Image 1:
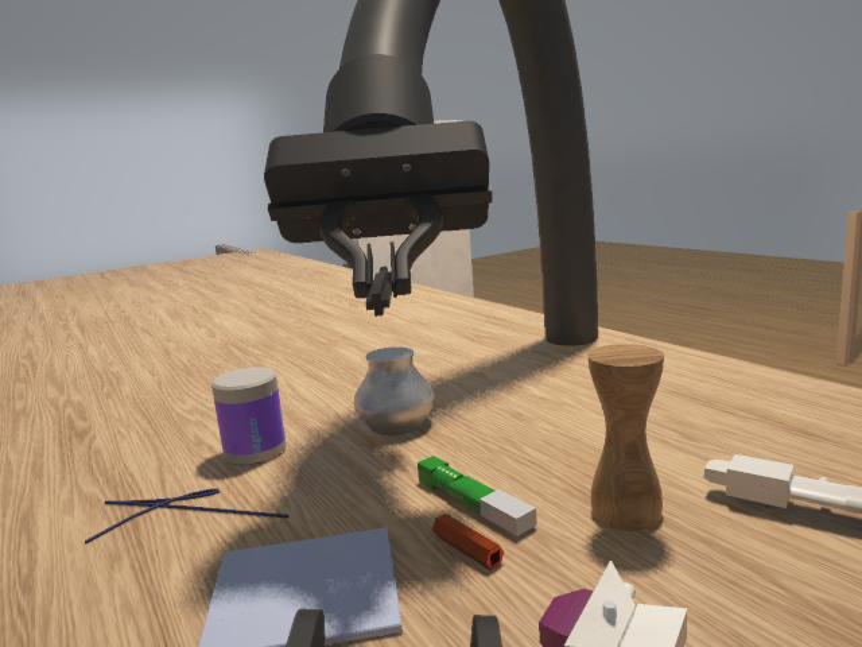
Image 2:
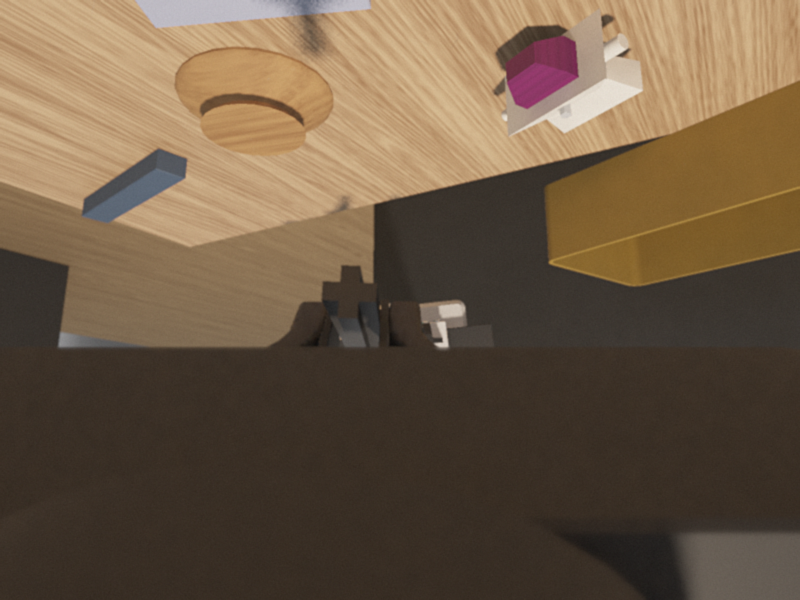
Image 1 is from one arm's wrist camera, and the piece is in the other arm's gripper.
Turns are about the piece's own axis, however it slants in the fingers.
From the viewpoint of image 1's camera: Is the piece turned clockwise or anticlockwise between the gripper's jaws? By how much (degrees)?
3° anticlockwise
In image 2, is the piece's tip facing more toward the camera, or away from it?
Away
